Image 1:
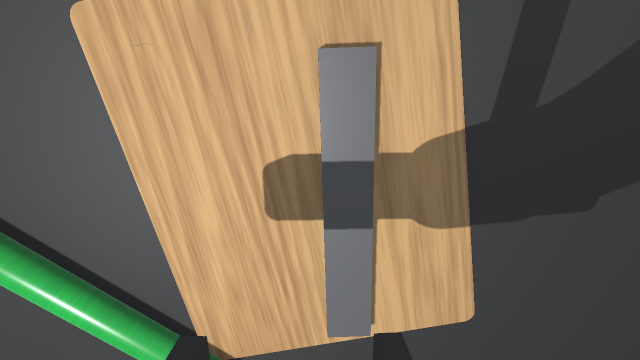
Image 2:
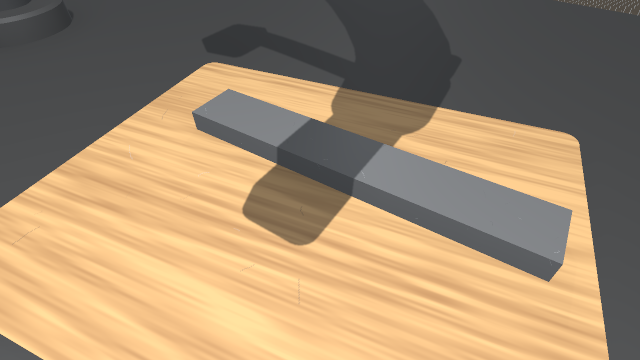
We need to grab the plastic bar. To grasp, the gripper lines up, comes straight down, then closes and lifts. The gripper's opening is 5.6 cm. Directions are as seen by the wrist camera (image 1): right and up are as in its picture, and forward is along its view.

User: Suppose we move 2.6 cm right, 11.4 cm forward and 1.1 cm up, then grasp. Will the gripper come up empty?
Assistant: No

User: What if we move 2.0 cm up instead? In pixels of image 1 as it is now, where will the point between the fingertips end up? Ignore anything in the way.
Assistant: (291, 293)
